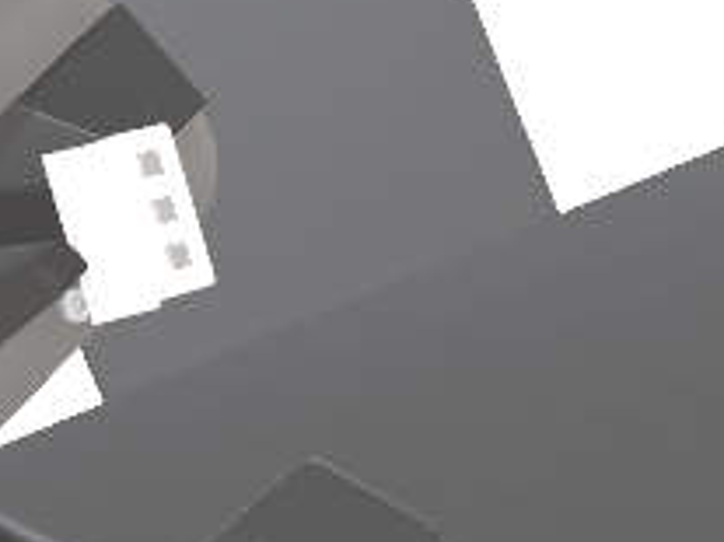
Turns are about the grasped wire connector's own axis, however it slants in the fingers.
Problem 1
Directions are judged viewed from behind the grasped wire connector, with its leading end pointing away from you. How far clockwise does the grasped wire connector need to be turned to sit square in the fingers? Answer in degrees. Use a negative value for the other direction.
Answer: 28

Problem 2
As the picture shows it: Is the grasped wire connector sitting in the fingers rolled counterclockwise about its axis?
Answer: No

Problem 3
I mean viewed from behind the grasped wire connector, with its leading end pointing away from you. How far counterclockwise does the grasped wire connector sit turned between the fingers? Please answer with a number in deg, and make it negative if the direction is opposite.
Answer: 28

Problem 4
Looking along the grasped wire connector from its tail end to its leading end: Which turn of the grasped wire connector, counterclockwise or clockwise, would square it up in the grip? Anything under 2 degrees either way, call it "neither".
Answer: Clockwise
